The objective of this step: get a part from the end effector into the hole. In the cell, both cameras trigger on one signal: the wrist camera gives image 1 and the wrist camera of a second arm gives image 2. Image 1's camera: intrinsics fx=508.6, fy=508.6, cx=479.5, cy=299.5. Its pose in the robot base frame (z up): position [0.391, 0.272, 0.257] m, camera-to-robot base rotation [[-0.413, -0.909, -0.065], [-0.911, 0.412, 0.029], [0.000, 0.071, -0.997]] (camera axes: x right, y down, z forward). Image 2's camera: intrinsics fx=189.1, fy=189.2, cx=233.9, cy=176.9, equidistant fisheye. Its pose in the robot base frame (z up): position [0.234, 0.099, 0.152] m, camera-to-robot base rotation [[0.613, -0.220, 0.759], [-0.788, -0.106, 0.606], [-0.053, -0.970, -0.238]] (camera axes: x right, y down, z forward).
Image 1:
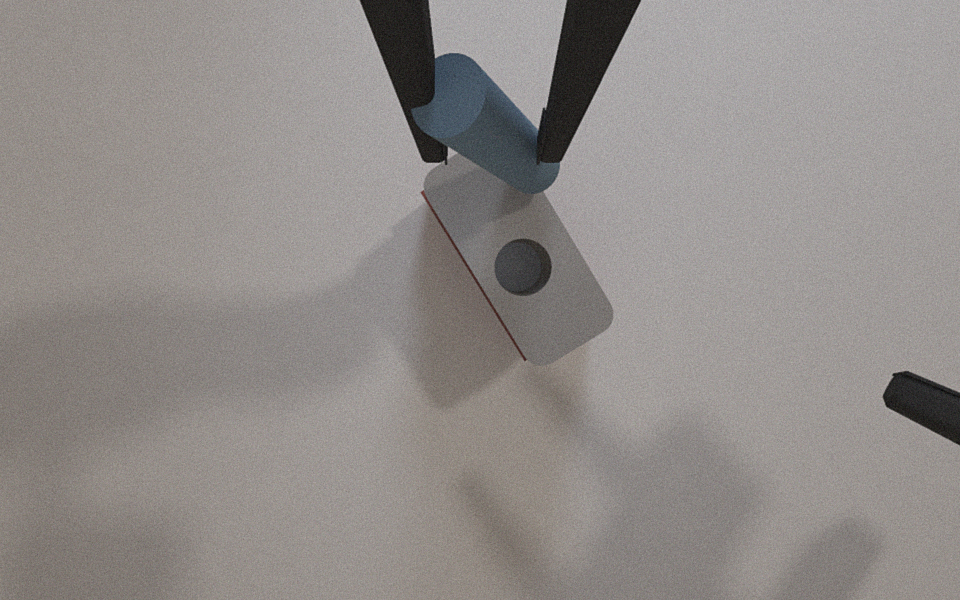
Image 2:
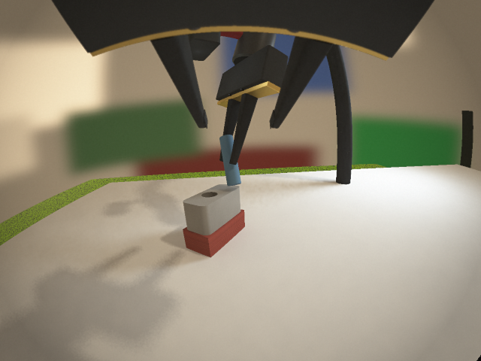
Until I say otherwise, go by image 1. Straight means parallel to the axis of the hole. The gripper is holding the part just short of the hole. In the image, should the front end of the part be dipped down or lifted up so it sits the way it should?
up
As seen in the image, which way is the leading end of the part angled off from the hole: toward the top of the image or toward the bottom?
bottom
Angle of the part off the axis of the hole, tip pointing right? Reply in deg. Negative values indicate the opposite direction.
23
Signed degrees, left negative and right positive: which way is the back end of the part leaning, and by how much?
-23°
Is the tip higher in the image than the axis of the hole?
yes
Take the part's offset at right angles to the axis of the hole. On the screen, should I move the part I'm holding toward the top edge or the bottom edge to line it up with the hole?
bottom
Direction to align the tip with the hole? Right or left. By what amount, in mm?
left, 2.6 mm
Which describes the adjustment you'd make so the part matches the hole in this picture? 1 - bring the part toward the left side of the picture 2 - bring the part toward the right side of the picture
1
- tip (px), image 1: (533, 166)
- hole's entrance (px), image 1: (523, 267)
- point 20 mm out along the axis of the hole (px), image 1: (528, 267)
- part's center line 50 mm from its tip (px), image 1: (473, 117)
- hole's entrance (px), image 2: (209, 194)
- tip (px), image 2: (234, 184)
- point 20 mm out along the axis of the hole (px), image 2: (208, 178)
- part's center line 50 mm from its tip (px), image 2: (227, 147)
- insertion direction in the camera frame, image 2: [0.05, 0.97, 0.24]
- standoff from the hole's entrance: 7.2 mm
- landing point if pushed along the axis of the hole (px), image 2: (234, 190)
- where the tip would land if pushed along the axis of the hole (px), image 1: (531, 170)
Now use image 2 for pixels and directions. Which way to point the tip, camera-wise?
Away from the camera.
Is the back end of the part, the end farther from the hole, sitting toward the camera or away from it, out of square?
Away from it
